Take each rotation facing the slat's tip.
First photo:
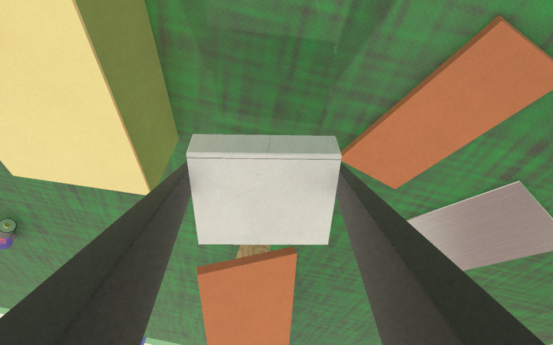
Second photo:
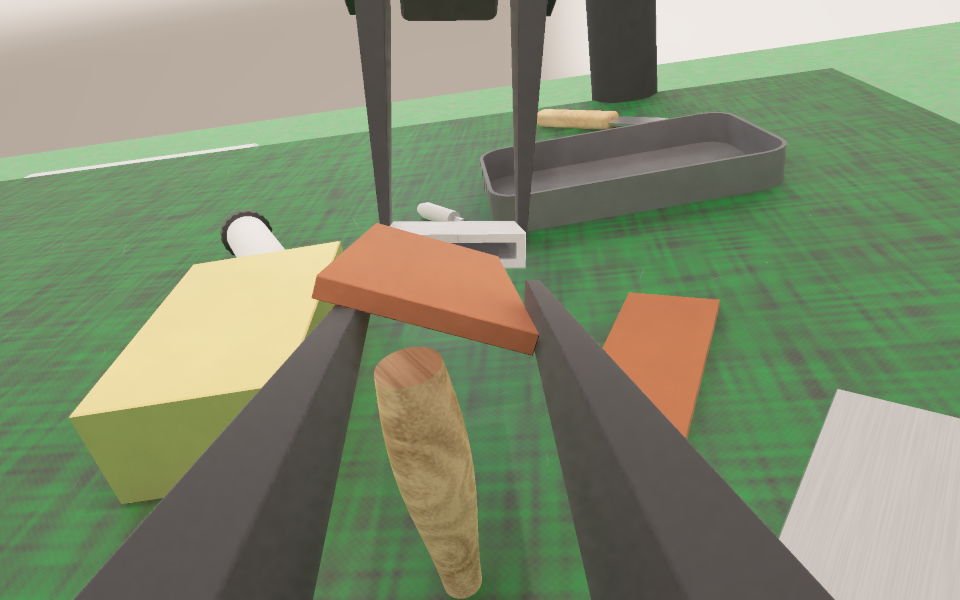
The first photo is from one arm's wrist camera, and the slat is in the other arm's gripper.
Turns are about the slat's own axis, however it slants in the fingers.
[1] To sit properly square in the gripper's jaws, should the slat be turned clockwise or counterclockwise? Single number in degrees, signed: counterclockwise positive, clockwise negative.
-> -16
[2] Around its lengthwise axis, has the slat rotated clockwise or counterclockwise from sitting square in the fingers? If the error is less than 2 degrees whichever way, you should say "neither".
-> counterclockwise
